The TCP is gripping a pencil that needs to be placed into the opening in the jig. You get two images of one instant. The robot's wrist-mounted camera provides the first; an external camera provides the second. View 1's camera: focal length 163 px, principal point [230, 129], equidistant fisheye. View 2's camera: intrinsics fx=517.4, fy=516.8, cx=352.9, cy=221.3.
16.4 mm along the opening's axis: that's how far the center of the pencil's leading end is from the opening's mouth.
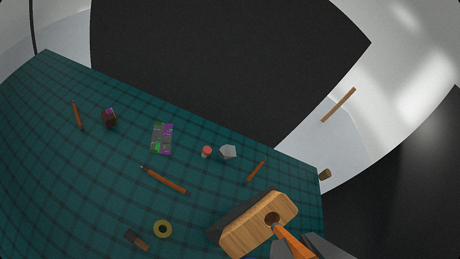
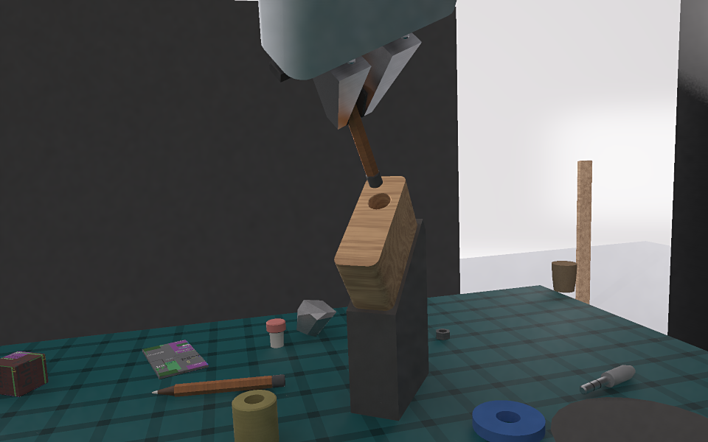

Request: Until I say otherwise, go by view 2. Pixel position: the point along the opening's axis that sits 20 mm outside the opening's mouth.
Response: [372, 179]
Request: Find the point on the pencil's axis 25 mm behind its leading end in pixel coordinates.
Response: [365, 154]
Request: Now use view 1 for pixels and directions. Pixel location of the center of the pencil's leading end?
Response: [275, 226]
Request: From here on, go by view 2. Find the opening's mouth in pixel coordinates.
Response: [379, 201]
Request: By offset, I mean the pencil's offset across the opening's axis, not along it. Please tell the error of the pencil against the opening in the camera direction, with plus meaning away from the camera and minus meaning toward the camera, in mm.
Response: -2.6 mm
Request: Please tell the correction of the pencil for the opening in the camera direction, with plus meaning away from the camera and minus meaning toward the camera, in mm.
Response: +2.6 mm
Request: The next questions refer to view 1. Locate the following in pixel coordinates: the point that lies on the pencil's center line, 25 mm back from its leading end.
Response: [281, 233]
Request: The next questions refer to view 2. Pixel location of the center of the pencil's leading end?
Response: [376, 184]
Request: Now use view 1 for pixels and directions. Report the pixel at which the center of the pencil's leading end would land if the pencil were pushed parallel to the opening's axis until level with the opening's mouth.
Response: [272, 222]
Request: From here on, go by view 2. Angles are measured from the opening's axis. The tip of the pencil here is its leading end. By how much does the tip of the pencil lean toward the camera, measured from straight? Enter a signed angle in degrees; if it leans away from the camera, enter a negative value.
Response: 3°
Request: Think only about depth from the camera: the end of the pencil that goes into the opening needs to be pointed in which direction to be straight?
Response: Away from the camera
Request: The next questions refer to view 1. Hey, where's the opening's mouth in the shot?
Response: [272, 219]
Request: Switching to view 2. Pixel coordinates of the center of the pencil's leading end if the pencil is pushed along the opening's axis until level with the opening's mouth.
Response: [382, 202]
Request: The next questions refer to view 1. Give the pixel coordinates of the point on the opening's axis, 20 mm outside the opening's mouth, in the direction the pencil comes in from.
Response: [276, 224]
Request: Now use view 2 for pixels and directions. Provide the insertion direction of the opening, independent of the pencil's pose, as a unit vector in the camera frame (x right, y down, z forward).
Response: [0.26, 0.71, 0.65]
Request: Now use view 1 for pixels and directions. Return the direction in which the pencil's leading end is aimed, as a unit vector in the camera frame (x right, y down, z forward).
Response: [0.07, 0.35, 0.93]
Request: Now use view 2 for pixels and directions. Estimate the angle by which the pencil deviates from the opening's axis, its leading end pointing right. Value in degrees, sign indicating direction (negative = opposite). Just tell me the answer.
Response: 2
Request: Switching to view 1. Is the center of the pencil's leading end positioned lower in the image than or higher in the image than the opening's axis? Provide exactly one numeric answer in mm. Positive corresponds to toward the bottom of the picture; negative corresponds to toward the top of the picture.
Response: 3.0
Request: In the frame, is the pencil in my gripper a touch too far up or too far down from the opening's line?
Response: down
